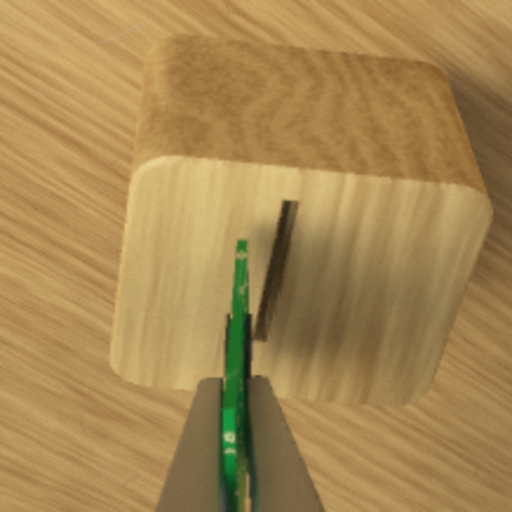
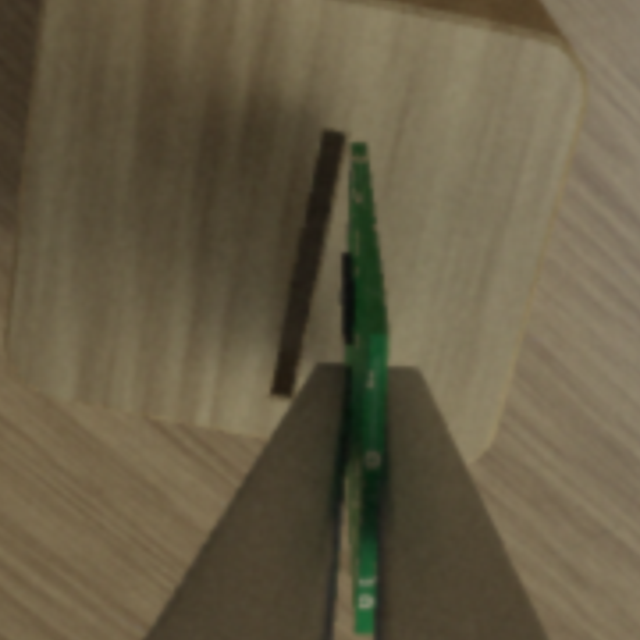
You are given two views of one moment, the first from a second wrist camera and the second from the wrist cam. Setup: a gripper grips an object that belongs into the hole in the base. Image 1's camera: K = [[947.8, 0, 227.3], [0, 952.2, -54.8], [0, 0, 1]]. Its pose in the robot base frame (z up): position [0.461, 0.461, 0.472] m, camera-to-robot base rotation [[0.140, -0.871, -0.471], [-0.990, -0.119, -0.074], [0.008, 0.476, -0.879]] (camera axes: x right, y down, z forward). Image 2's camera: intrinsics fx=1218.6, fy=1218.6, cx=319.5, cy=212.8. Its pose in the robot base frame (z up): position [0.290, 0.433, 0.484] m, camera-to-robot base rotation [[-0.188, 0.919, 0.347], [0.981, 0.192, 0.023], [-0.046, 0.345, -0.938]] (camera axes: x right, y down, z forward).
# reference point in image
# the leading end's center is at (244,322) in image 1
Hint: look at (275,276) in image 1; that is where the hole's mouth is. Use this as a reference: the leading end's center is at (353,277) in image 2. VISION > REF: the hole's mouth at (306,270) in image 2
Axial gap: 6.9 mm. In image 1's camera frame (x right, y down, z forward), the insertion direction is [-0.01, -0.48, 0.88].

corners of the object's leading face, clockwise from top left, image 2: (350,140), (366,141), (355,398), (341,398)
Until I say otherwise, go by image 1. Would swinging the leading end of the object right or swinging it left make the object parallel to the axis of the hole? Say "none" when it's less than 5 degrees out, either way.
none
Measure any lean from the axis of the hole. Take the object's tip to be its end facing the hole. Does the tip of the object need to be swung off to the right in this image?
No.
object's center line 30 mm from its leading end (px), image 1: (233,488)
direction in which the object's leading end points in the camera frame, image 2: [-0.02, -0.49, 0.87]
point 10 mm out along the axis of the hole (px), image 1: (278,327)
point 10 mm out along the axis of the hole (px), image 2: (300,308)
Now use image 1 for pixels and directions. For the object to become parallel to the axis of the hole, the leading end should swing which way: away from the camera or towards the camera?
towards
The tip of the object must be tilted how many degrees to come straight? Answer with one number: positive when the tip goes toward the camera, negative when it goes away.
+9°
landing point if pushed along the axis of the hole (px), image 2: (354,252)
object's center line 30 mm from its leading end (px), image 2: (368,473)
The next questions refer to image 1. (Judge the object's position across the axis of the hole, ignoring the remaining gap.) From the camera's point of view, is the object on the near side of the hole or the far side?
The far side.
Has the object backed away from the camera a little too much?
Yes
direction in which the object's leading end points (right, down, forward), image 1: [0.06, -0.34, 0.94]
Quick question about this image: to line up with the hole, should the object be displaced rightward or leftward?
It should be displaced rightward.
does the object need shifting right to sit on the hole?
yes
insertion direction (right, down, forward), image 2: [0.05, -0.34, 0.94]
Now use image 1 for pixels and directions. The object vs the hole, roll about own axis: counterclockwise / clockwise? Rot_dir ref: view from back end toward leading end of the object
counterclockwise
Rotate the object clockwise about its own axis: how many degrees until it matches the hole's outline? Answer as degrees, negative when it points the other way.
10
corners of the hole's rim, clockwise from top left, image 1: (284,201), (299,203), (266,343), (252,342)
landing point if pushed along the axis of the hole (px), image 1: (243,287)
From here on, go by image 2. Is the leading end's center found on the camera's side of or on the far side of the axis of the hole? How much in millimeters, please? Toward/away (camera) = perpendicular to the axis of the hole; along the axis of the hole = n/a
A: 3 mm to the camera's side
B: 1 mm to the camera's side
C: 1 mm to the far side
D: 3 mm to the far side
A
